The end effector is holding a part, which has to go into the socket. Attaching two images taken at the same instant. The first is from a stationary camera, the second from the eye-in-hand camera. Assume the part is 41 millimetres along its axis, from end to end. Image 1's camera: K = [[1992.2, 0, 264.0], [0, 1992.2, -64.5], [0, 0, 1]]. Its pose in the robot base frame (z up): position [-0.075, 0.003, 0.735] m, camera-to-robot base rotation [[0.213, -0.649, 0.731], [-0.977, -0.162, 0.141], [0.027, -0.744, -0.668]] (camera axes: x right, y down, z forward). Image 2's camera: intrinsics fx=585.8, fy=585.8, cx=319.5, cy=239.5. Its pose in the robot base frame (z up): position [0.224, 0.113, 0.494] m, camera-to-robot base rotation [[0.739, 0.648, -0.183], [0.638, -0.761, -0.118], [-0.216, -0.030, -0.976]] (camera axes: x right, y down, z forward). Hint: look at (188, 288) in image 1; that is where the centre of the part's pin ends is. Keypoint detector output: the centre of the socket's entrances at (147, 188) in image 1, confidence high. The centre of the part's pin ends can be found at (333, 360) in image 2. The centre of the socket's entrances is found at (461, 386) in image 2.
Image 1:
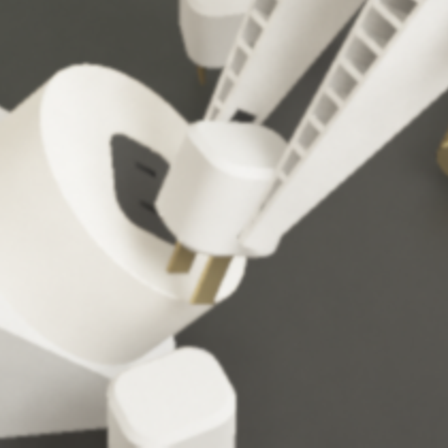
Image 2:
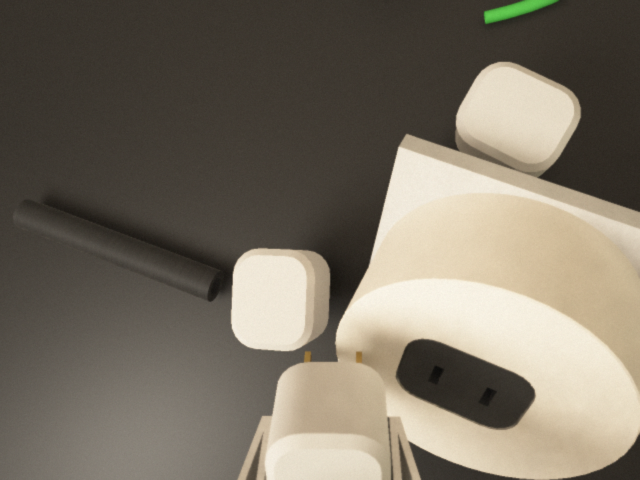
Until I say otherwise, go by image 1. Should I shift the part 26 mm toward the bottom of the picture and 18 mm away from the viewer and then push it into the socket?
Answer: No. That move goes the wrong way. Swing the part's back end 26 degrees toward the bottom of the picture, pivoting on its leading end. Turn it 13 degrees clockwise, as seen from its back end. Shift the part 26 mm toward the top of the picture and 18 mm away from the viewer. Then guide it straight in.
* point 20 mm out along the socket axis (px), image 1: (202, 145)
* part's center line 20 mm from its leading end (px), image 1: (218, 220)
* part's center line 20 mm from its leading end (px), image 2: (331, 417)
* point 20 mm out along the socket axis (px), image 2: (439, 459)
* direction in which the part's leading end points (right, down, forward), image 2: [0.05, -0.44, 0.90]
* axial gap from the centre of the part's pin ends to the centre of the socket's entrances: 3 mm
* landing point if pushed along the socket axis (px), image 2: (338, 350)
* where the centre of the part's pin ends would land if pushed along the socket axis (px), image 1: (179, 295)
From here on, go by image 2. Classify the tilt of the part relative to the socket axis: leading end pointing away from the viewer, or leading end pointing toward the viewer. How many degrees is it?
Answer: 20 degrees away
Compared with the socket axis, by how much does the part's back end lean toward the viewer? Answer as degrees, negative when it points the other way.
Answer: 20
